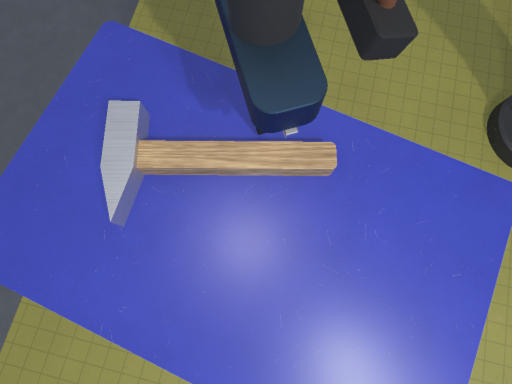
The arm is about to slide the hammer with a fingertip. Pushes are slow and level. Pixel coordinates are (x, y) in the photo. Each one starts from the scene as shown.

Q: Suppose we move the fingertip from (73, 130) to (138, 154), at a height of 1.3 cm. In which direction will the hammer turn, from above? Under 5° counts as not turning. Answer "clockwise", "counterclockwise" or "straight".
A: straight

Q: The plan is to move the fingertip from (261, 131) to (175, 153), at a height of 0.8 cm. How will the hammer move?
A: It slides, and turns clockwise by about 15° (seen from above).

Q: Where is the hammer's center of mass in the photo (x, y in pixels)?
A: (136, 153)

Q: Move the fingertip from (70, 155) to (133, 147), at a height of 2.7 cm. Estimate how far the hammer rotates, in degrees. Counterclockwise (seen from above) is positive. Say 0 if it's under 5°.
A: 0

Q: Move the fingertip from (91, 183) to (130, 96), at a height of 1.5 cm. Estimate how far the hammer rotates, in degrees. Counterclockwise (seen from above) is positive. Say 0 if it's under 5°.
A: -10

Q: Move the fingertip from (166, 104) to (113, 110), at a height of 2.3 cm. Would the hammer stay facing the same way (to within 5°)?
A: No.

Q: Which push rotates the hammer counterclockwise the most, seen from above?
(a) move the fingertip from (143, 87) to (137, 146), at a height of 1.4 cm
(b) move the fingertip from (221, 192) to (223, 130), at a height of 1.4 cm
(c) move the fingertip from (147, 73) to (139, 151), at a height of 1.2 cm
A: (b)

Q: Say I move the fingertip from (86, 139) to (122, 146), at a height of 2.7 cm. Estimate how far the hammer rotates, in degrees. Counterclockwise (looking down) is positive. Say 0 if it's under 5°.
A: 0

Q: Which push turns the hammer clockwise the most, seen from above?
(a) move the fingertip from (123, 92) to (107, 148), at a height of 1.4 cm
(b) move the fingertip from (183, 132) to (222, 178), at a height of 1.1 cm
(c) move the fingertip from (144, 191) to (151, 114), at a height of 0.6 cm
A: (b)
